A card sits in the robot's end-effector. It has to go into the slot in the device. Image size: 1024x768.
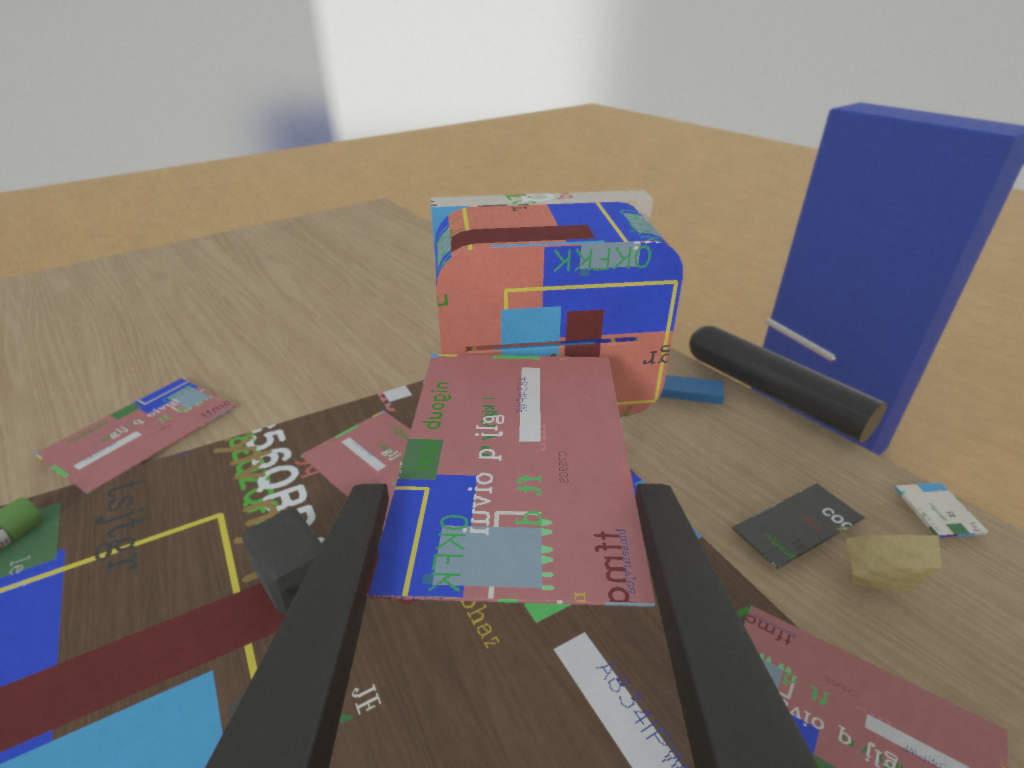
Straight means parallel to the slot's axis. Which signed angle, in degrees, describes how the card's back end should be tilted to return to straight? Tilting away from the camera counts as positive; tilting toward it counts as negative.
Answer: +2.4°

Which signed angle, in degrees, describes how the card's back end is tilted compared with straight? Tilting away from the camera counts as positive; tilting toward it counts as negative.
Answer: -2.4°

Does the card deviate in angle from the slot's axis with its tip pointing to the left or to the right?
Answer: Right

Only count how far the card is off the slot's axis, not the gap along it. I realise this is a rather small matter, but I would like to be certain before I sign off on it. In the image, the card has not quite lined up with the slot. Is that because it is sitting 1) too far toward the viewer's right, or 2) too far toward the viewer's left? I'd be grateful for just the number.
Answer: 2
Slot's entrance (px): (553, 344)
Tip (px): (519, 356)
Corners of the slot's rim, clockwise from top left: (469, 347), (635, 337), (635, 342), (469, 352)
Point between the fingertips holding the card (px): (511, 491)
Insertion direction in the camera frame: [-0.12, -0.57, 0.82]
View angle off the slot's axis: 32.8°
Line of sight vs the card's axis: 32.0°
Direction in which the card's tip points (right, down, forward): [0.03, -0.57, 0.82]
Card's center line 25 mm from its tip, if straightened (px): (531, 405)
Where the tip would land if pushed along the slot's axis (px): (517, 347)
